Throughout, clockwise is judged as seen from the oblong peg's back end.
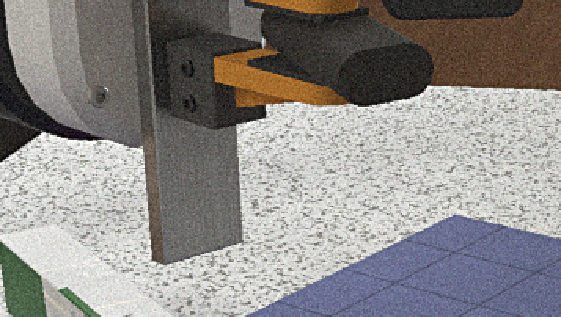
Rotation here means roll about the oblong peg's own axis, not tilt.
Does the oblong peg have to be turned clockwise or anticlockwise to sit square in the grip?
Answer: Anticlockwise
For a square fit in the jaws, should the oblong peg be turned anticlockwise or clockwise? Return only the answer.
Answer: Anticlockwise
